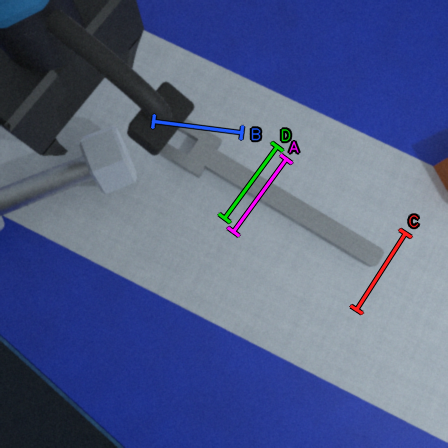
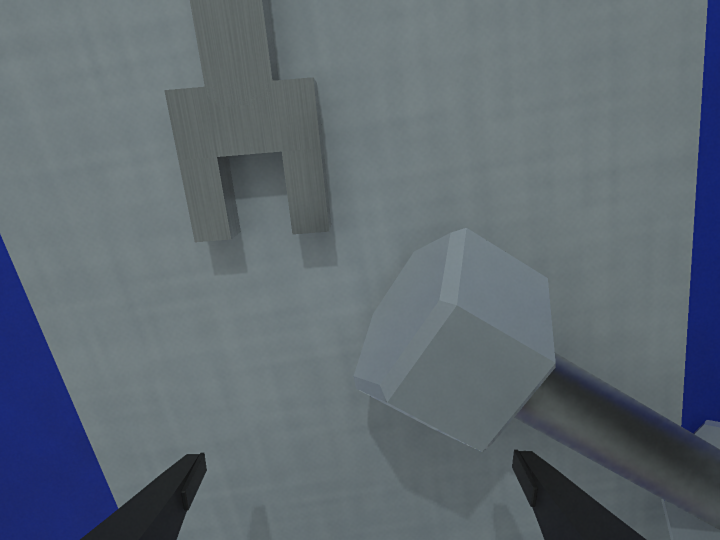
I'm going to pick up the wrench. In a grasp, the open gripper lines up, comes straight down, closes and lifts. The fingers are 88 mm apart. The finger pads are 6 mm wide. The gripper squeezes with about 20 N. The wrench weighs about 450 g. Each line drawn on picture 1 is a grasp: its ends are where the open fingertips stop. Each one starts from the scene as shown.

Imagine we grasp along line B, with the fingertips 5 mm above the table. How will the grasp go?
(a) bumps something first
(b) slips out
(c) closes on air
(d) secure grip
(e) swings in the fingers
b

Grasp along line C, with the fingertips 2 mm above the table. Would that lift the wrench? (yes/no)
no
